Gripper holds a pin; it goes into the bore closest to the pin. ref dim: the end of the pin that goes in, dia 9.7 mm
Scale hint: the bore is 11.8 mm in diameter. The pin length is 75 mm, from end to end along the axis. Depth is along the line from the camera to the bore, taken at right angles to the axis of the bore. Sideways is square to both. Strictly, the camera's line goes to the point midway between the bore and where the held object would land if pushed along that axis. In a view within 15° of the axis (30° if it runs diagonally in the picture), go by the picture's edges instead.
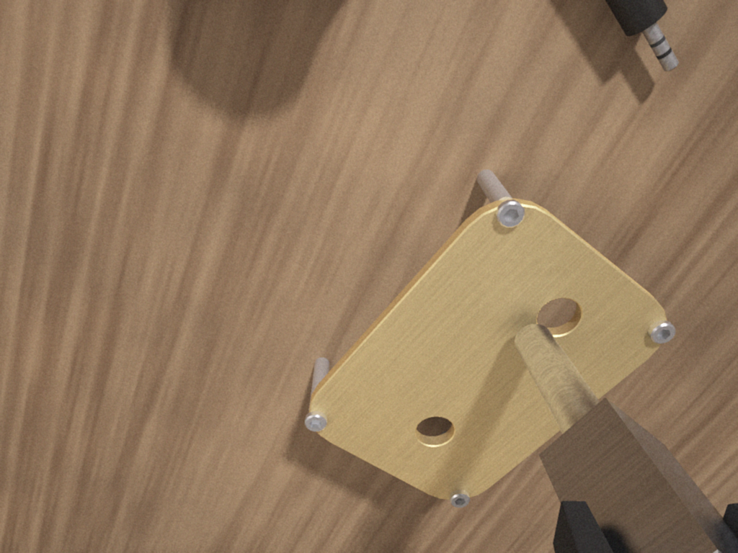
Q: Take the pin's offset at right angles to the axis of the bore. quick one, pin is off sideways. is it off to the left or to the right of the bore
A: to the left
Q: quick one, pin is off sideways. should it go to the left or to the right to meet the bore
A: to the right
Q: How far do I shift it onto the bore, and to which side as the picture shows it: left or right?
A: 8.7 mm to the right
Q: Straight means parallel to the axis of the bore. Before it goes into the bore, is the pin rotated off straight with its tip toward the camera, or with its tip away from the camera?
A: It's rotated with its tip away from the camera.
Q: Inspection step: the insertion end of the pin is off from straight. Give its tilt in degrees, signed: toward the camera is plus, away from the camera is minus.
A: -6°
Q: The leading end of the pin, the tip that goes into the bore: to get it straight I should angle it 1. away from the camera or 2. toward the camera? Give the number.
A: 2
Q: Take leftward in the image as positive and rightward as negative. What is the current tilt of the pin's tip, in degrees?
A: 3°
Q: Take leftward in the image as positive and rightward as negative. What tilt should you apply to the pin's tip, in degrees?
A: -3°
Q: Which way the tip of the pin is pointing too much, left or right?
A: It points too much to the left.
